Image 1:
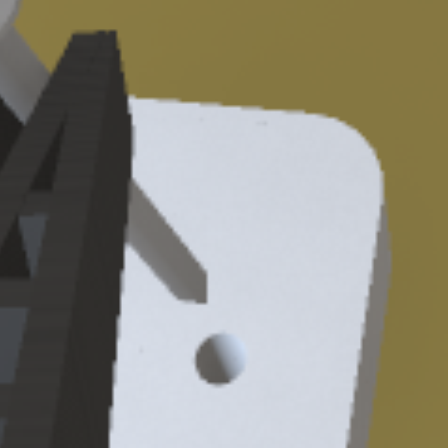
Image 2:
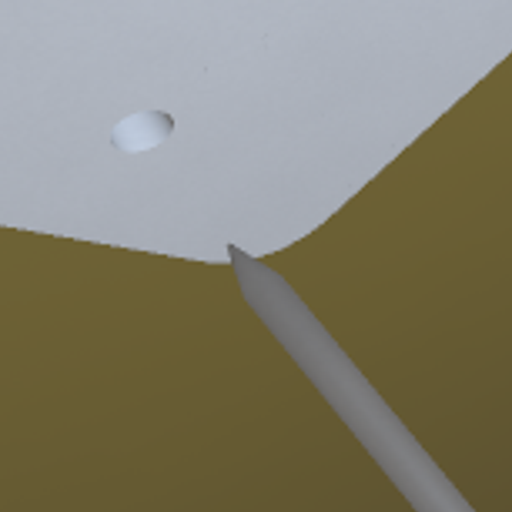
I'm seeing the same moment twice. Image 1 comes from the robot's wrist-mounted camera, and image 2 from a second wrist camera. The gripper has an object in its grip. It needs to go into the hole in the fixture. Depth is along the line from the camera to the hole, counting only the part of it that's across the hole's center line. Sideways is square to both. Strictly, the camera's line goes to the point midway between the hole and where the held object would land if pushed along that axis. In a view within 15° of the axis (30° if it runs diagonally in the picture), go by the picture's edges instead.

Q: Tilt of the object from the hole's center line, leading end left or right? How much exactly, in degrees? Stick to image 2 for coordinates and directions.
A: left, 5°

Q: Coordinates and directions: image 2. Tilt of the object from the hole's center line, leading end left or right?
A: left

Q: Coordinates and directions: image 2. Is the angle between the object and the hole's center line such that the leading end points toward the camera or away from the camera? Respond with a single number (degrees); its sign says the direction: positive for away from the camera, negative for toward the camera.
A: +5
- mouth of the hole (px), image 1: (220, 358)
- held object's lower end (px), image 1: (204, 301)
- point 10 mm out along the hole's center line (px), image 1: (209, 333)
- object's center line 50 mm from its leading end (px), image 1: (59, 125)
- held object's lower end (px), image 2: (229, 245)
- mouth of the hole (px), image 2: (142, 131)
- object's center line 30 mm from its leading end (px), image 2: (386, 439)
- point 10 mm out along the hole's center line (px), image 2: (186, 200)
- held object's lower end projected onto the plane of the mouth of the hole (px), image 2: (158, 134)
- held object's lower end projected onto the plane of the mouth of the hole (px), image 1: (222, 343)
